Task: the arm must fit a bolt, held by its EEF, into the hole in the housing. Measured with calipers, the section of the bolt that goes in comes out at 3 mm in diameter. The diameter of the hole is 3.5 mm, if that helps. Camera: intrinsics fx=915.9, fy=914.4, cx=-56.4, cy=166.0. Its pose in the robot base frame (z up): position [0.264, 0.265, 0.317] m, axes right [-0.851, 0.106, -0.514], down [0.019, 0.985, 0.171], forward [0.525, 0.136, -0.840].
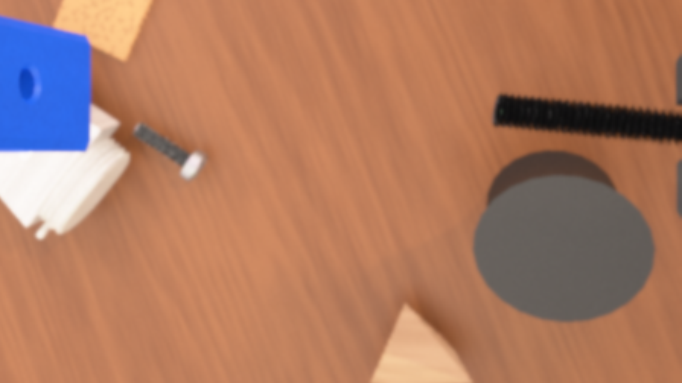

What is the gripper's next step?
Swing the bolt's rear end 8.6° toward the top of the picture and 3.9° further from the camera, pivoting on its leading end. Shift the bolt 4.7 mm toward the top of the picture and 3.3 mm nearer to the camera. Then slide it straight in.

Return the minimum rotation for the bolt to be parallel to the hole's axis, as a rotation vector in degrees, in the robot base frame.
[1, -5, 8]

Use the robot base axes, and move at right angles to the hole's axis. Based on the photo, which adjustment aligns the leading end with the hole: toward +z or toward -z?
+z

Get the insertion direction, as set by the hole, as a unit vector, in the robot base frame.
[0.99, 0.00, -0.11]

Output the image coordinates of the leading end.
(496, 109)

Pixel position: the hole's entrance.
(30, 83)

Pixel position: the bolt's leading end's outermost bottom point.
(493, 127)

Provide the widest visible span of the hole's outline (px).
32 px

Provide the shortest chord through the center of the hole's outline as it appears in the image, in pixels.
17 px

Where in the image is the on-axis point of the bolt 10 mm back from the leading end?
(643, 124)

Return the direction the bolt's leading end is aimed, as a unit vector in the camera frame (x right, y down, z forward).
[-0.74, -0.15, 0.65]

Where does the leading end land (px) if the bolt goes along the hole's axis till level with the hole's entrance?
(47, 124)
